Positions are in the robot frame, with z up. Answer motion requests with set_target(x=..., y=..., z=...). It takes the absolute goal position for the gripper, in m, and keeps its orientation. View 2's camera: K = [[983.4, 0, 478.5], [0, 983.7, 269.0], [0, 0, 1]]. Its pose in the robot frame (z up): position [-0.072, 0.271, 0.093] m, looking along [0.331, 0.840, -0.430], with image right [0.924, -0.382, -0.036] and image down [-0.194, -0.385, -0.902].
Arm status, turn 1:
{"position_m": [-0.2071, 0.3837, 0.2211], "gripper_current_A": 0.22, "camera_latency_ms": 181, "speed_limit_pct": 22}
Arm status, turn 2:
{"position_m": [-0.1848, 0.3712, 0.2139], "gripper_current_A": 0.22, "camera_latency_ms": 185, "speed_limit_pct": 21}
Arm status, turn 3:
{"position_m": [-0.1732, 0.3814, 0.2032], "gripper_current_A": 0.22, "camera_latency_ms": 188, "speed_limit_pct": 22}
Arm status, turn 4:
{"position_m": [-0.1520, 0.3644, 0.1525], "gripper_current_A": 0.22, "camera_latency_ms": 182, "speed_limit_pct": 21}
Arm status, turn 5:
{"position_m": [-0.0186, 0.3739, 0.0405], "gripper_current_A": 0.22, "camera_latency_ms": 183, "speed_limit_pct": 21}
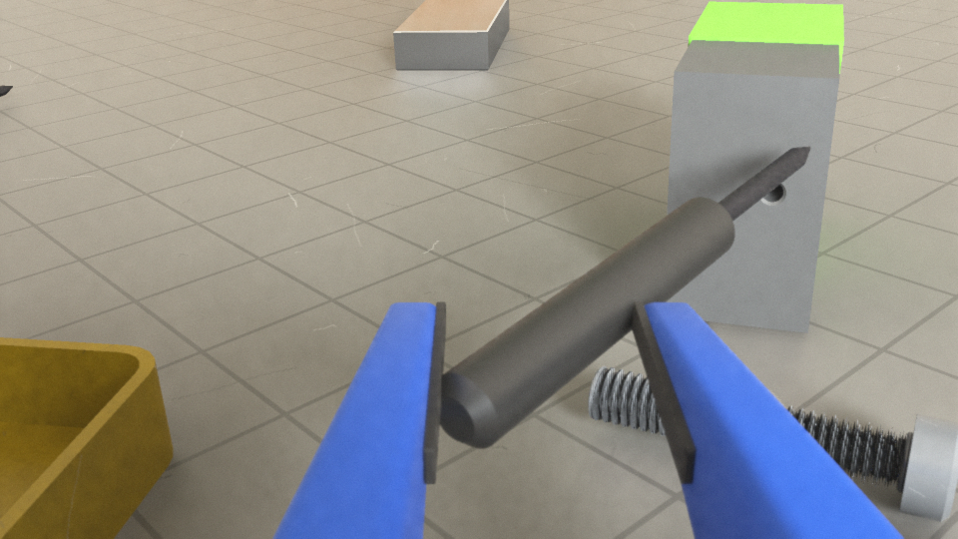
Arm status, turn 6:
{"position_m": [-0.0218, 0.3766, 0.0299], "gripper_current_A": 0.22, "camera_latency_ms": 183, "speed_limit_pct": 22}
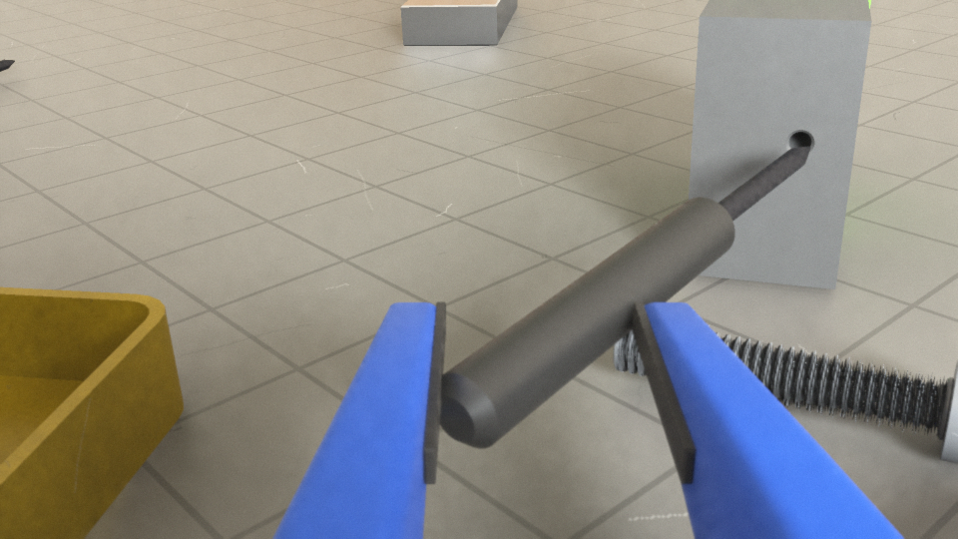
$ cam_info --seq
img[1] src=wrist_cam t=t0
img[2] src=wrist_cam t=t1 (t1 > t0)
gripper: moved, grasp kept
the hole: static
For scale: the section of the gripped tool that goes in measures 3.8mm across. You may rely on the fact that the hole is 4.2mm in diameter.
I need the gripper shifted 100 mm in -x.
set_target(x=-0.1218, y=0.3766, z=0.0299)
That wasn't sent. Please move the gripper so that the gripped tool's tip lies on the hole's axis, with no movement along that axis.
set_target(x=-0.0231, y=0.3777, z=0.0282)
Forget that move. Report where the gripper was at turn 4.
[-0.1520, 0.3644, 0.1525]
